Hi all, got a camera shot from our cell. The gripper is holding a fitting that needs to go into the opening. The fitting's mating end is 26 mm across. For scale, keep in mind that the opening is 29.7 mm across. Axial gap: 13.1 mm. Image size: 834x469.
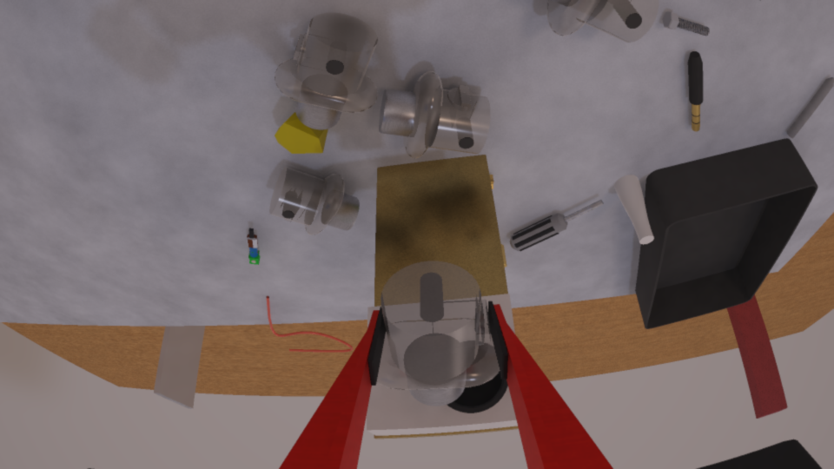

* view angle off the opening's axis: 15 degrees
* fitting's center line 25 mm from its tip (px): (434, 350)
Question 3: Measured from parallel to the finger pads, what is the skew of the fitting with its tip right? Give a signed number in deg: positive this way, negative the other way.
0
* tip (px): (436, 382)
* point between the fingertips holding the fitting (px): (436, 314)
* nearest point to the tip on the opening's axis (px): (470, 368)
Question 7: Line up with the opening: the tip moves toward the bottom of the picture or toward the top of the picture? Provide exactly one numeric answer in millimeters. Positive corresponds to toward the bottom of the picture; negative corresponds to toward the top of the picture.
-5.6
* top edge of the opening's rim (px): (469, 346)
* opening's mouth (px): (471, 375)
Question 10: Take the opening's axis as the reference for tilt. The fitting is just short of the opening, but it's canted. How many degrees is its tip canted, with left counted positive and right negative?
+4°
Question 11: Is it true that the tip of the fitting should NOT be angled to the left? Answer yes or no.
yes
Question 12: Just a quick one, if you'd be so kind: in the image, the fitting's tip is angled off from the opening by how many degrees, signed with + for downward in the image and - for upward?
+16°
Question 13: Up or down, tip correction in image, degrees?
Up 16°
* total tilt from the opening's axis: 17 degrees
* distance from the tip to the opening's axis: 16.2 mm
